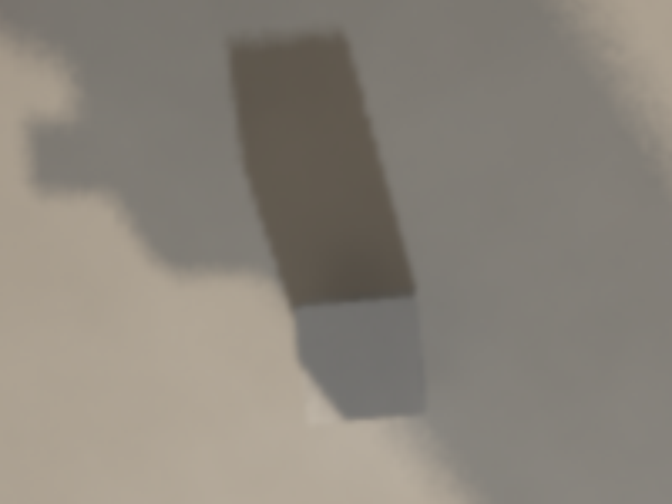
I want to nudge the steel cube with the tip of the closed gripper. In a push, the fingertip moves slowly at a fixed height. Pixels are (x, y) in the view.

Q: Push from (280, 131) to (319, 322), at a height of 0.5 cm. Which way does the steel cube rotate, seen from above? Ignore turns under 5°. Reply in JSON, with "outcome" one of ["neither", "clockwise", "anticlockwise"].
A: {"outcome": "anticlockwise"}
